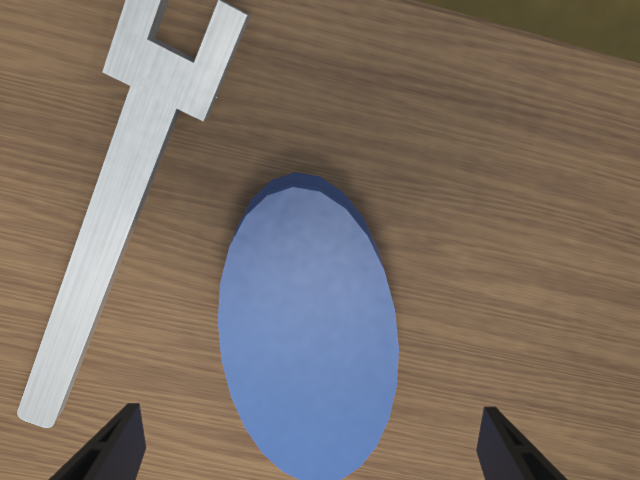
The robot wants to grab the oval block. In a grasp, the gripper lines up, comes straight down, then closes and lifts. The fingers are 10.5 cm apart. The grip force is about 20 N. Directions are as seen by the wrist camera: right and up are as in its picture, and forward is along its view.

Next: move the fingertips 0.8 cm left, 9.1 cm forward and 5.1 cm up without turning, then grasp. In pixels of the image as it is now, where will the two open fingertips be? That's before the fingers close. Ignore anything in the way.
(190, 253) and (405, 256)

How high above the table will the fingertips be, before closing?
0.7 cm

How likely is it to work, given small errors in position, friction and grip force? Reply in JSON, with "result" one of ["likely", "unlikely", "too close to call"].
{"result": "likely"}

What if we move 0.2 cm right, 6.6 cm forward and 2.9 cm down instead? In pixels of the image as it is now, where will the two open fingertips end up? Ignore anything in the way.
(199, 436) and (437, 438)

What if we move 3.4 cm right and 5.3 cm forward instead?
(268, 379) and (520, 381)

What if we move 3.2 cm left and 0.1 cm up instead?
(40, 423) and (377, 426)

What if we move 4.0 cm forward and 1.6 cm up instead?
(178, 346) and (447, 349)

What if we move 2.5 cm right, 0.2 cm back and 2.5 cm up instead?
(222, 345) and (562, 348)

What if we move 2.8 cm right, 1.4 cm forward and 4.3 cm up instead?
(240, 284) and (550, 288)
